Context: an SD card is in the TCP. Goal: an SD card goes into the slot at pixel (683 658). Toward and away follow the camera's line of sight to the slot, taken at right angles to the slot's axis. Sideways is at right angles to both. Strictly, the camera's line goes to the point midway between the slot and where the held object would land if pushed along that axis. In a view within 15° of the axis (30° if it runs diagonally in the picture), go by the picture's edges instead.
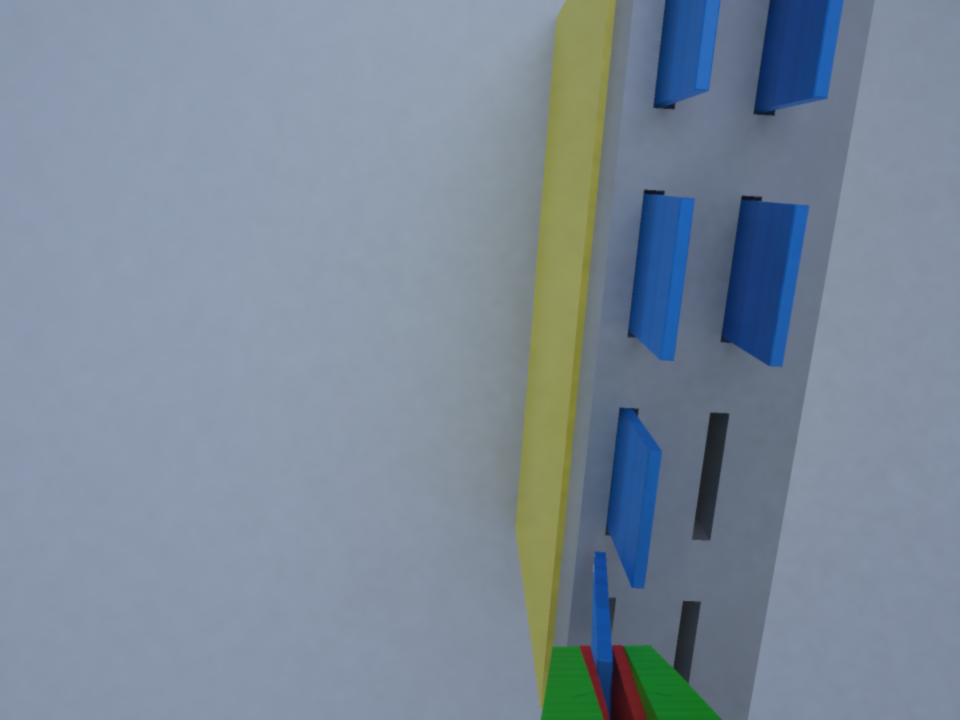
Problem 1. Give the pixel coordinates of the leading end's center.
(597, 610)

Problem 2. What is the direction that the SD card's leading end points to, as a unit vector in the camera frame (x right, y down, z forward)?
[0.14, -0.21, 0.97]

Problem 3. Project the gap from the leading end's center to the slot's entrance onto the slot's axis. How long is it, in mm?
5.3 mm

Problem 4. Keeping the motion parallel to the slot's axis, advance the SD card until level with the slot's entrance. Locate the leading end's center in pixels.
(593, 594)

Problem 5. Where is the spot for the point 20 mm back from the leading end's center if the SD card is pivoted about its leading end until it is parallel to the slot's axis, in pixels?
(620, 683)

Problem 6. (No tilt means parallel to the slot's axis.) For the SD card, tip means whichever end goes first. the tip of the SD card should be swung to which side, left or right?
left

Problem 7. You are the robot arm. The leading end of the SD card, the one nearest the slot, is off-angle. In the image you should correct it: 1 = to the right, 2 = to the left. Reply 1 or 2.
2

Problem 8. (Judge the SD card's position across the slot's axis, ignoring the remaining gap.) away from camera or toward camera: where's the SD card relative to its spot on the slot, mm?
toward camera, 20.1 mm

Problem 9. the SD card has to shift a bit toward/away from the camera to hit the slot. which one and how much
away, 20.1 mm

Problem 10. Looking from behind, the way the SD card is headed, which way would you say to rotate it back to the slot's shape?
Clockwise.

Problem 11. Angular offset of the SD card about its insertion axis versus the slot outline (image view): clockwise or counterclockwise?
counterclockwise

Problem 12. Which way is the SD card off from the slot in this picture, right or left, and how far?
Left, 12.0 mm

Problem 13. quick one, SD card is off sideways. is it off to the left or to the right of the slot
to the left

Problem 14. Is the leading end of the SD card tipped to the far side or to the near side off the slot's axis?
Far side
